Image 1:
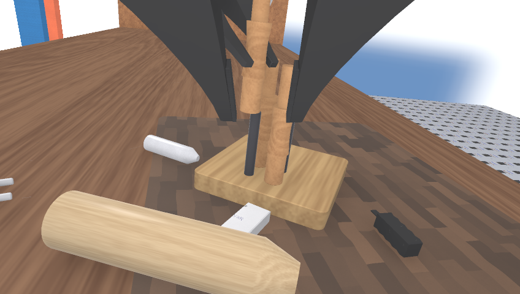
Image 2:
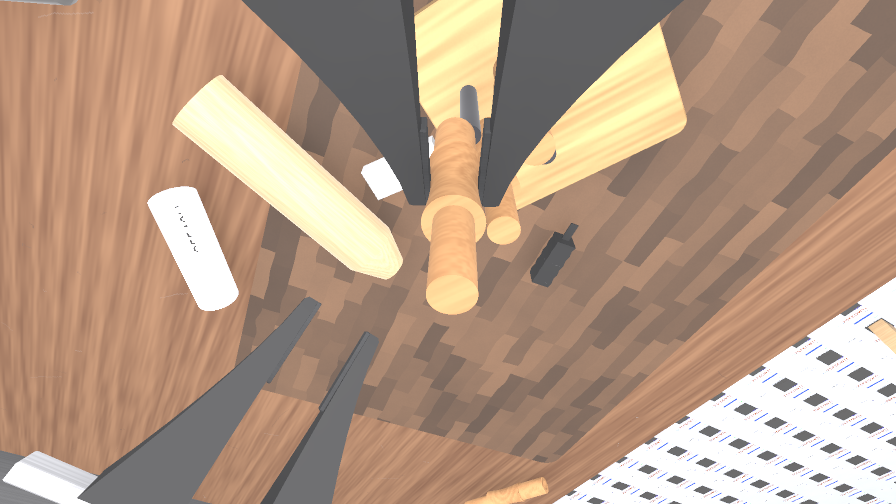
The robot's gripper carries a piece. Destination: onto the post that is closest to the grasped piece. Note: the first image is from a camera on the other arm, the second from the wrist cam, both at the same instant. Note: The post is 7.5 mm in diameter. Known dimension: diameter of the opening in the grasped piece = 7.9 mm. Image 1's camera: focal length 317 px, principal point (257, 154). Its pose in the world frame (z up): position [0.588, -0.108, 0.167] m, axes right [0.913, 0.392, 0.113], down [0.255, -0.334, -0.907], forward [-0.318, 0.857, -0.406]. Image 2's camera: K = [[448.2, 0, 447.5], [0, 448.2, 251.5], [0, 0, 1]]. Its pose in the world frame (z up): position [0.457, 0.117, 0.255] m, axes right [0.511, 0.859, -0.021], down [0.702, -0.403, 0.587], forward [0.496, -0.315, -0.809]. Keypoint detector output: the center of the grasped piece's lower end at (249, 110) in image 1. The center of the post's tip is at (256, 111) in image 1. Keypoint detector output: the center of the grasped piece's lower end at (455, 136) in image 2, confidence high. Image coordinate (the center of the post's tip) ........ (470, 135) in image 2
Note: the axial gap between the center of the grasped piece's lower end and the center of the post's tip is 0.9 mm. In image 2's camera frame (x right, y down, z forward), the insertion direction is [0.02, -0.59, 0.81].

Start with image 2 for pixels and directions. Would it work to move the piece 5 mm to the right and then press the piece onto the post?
Yes. It's already straight, so go ahead.
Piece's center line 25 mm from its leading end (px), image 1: (253, 74)
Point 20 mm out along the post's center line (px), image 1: (259, 83)
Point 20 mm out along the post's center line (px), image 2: (471, 159)
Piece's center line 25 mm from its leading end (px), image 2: (454, 167)
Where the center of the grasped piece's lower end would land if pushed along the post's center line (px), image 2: (455, 135)
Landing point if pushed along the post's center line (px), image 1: (249, 112)
